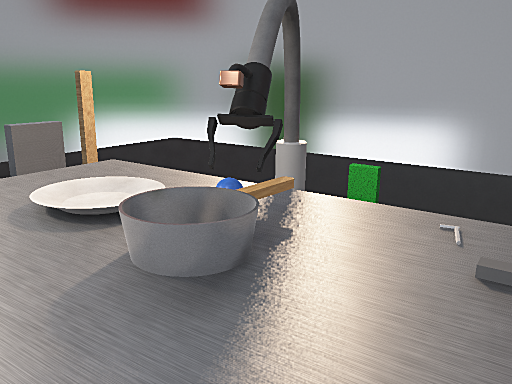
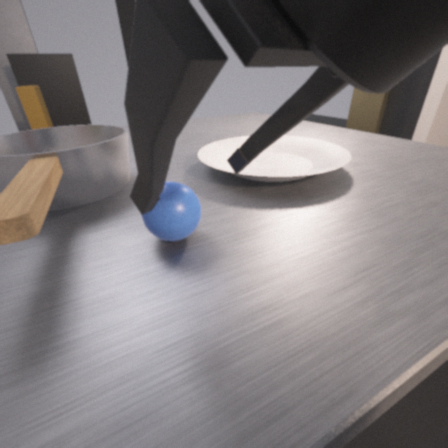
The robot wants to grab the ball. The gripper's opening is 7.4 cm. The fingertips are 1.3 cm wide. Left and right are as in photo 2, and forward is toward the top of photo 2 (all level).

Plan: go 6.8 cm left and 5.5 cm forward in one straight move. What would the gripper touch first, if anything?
Nothing
